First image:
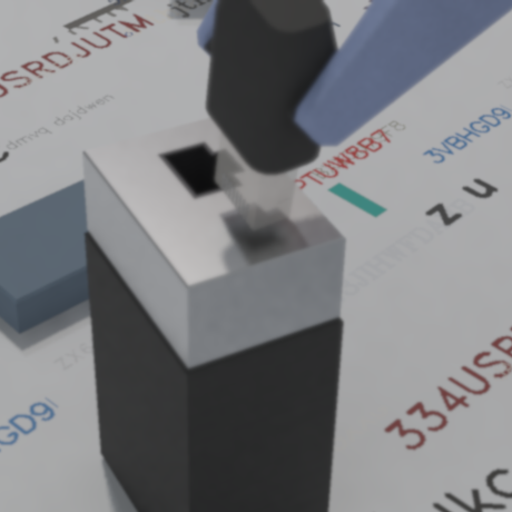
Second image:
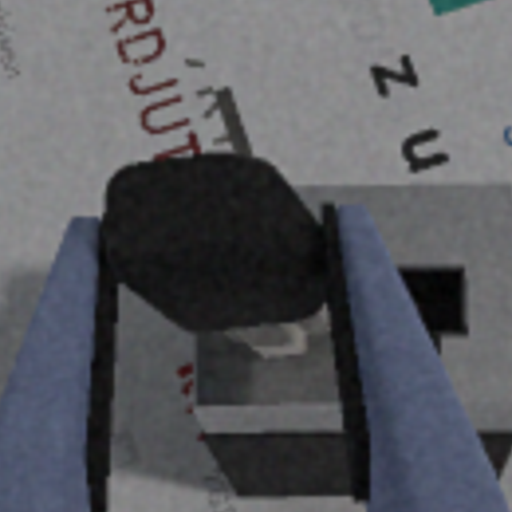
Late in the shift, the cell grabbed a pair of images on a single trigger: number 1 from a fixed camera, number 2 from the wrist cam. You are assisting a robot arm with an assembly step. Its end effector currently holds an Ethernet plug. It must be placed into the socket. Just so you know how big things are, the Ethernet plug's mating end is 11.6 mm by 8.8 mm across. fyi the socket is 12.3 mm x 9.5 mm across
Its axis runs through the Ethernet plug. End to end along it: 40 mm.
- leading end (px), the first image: (252, 199)
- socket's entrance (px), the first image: (199, 169)
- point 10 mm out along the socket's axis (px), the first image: (199, 117)
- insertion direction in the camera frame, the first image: [-0.07, 0.74, 0.67]
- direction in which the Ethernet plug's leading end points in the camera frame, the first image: [-0.15, 0.61, 0.78]
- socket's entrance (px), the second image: (409, 301)
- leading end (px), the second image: (283, 309)
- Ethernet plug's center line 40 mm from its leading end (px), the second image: (176, 203)
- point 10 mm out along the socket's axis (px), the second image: (410, 279)
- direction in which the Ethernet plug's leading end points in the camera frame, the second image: [0.25, 0.39, 0.89]
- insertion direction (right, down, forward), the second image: [0.06, 0.39, 0.92]
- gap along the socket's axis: 3.3 mm
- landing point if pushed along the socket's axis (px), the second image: (284, 316)
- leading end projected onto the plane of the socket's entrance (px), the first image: (251, 216)
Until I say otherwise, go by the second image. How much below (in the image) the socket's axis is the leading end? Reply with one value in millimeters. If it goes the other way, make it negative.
1.6
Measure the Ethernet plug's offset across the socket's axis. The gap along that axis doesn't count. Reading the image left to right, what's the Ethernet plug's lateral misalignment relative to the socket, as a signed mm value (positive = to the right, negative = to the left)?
-14.8 mm
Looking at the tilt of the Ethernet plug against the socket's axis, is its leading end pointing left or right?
right
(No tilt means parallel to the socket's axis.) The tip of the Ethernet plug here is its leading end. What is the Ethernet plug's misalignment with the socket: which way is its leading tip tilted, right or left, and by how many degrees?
Right, 11 degrees
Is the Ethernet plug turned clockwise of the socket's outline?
No.
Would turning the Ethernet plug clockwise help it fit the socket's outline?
Yes.
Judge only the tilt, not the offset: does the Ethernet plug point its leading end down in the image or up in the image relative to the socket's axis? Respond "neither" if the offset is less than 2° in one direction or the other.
neither
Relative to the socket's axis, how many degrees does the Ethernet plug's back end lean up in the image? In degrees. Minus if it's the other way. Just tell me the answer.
1
